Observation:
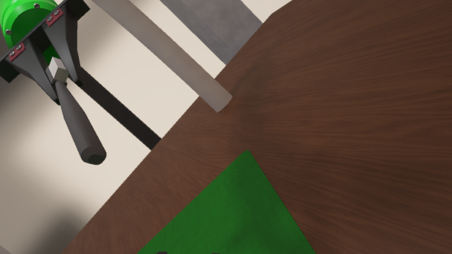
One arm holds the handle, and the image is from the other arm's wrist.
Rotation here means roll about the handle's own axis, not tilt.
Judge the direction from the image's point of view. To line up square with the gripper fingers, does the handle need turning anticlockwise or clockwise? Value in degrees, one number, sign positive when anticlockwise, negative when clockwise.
-26
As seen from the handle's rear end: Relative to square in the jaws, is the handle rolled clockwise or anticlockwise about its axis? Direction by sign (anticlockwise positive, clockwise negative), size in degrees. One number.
-26
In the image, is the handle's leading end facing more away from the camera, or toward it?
Toward
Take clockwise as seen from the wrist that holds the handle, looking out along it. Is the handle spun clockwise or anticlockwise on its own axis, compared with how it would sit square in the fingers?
Clockwise
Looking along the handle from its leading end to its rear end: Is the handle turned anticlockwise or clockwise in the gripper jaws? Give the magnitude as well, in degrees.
Anticlockwise, 26°
